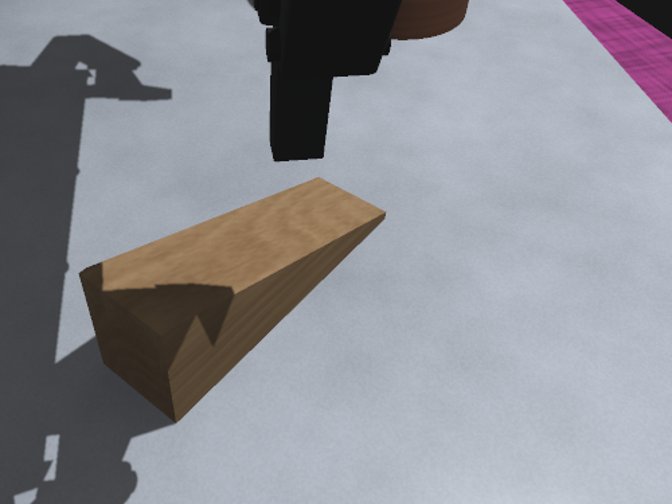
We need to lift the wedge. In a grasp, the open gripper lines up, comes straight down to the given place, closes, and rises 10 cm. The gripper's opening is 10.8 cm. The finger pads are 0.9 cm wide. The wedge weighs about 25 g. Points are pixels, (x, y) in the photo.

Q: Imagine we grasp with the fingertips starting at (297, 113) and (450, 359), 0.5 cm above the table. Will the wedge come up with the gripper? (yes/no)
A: no
